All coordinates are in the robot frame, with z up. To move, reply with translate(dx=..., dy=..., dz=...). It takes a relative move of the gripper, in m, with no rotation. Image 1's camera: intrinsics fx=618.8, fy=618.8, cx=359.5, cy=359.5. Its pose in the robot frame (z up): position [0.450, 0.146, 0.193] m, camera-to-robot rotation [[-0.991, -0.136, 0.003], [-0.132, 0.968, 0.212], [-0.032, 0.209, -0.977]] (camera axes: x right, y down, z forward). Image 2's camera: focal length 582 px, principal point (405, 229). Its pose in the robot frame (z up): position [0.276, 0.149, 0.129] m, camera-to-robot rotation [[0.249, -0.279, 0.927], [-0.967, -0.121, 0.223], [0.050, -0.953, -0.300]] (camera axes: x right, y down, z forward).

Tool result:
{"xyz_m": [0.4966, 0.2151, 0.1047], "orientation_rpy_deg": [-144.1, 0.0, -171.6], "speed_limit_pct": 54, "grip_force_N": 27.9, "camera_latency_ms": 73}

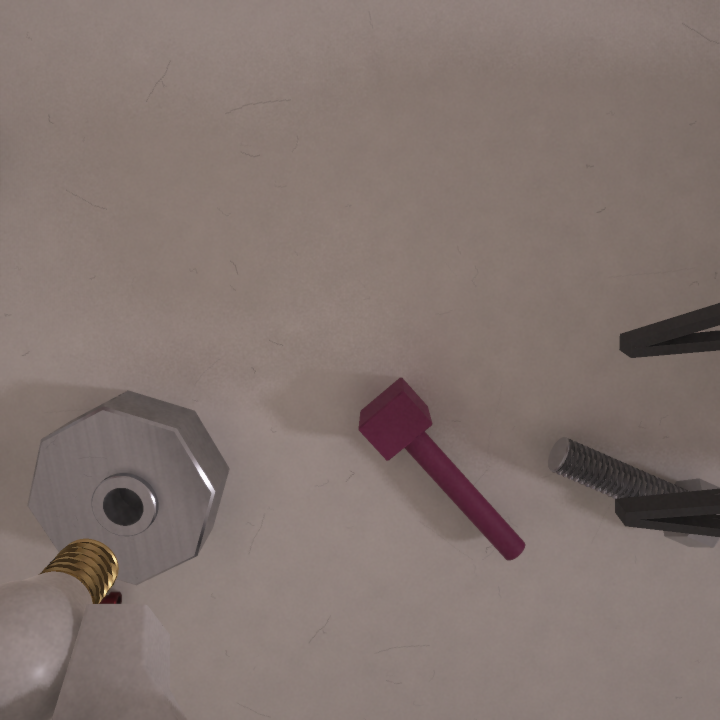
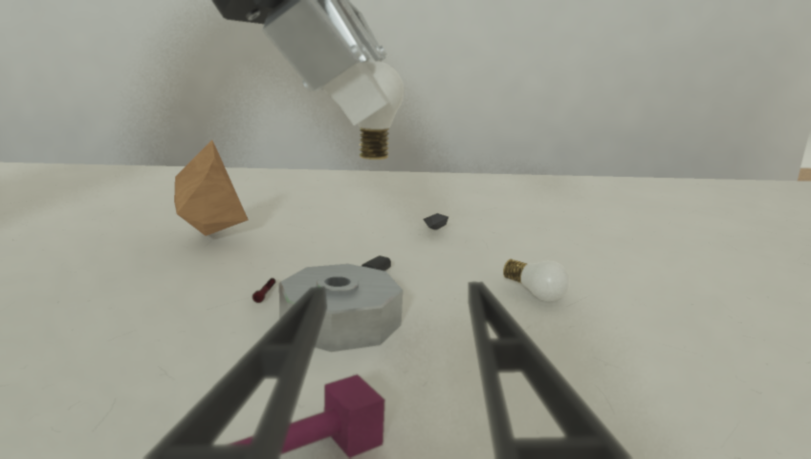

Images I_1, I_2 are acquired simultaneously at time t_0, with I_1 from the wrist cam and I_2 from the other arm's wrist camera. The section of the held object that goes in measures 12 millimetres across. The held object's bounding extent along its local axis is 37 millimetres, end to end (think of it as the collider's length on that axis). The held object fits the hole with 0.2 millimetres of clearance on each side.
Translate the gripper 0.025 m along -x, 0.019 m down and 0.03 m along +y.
translate(dx=-0.0250, dy=0.0300, dz=-0.0190)

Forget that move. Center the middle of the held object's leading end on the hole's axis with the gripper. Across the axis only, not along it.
translate(dx=0.0187, dy=0.0215, dz=0.0000)
